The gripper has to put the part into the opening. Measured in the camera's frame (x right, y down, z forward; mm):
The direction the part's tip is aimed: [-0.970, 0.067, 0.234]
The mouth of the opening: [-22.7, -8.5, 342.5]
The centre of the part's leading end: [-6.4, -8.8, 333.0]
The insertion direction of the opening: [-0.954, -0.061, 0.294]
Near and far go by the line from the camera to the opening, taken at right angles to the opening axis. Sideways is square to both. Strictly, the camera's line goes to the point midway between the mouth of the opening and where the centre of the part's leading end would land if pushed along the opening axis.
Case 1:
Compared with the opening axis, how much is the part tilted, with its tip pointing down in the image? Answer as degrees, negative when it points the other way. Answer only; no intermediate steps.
+7
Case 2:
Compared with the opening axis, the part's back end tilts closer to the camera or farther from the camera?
farther
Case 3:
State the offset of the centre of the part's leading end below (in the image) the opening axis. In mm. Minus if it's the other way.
-1.4
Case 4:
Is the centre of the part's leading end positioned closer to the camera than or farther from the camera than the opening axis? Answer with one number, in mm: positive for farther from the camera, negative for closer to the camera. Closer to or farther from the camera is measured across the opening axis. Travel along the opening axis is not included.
-4.3
